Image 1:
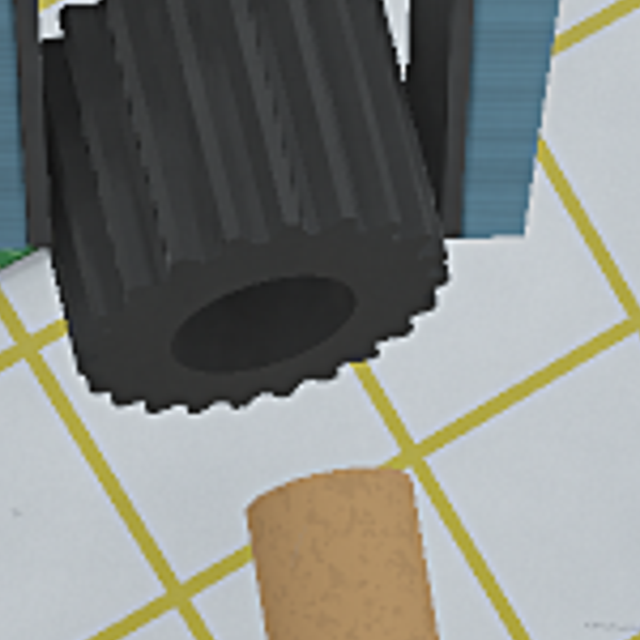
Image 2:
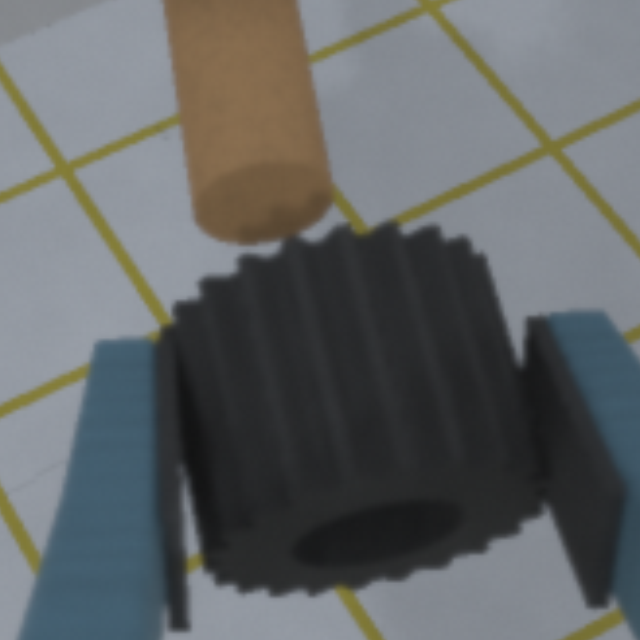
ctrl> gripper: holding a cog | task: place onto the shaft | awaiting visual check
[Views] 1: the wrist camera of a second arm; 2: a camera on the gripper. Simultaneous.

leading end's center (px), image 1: (263, 327)
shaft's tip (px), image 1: (328, 498)
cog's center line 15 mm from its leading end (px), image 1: (216, 139)
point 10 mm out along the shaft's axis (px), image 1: (307, 371)
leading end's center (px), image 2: (322, 314)
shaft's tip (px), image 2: (263, 205)
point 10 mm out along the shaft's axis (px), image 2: (279, 298)
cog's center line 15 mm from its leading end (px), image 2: (362, 472)
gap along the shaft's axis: 13.1 mm
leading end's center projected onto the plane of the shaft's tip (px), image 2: (300, 190)
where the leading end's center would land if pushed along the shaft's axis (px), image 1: (291, 495)

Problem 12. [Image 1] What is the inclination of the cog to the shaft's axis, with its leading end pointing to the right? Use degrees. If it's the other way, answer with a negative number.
4.3

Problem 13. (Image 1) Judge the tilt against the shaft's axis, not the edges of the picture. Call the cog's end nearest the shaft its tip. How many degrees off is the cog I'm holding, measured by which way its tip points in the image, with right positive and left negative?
4.3°

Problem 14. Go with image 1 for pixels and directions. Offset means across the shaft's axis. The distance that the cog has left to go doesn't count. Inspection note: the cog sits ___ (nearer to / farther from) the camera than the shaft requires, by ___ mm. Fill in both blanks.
Nearer to, 2.4 mm

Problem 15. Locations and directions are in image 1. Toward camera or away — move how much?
2.4 mm away from the camera.

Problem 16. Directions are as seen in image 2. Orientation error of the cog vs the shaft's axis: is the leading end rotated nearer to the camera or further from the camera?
nearer

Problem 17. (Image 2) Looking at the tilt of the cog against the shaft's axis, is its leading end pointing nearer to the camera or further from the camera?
nearer
